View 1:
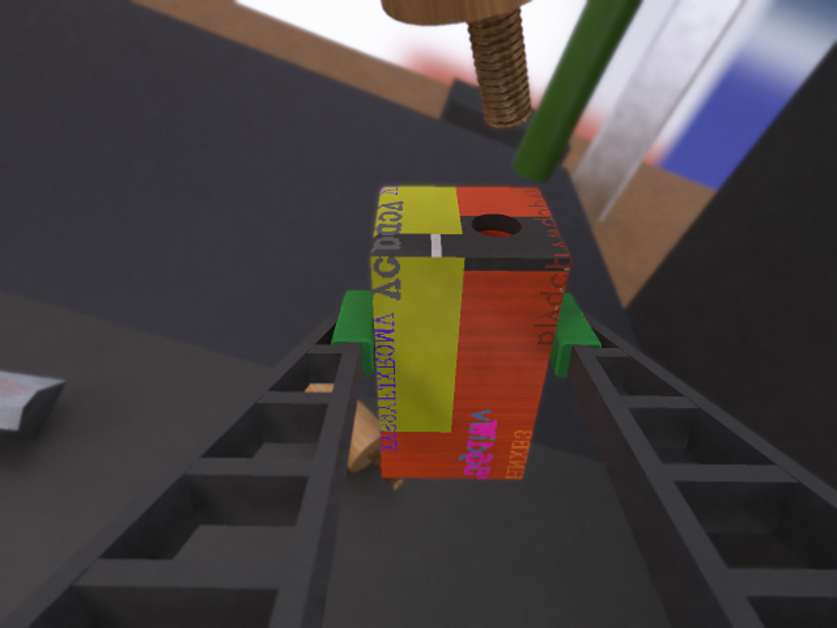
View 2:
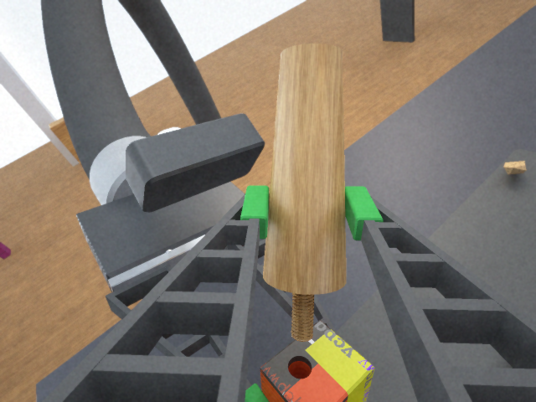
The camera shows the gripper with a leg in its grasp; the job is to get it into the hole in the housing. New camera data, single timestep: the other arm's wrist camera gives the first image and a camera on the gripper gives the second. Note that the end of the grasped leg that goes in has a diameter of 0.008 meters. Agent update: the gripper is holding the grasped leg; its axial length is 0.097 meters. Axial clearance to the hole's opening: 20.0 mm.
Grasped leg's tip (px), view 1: [508, 114]
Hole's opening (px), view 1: [496, 224]
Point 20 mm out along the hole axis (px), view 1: [509, 115]
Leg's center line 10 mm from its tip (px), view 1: [499, 56]
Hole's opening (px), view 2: [299, 367]
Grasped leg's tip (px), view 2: [302, 335]
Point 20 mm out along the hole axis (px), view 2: [301, 335]
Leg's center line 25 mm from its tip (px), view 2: [304, 269]
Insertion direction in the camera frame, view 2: [0.04, 0.86, 0.52]
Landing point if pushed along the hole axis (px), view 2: [300, 367]
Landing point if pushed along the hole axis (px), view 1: [495, 223]
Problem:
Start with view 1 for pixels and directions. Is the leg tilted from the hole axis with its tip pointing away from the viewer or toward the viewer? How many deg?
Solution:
20° away
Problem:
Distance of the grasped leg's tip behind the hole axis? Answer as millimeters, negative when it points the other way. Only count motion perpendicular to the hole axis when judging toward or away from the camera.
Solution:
0.5
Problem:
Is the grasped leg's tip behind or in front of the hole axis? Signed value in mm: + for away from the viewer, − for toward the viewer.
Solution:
0.5
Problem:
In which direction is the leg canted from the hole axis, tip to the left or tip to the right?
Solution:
Right
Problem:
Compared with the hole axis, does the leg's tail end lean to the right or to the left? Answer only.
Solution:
Left
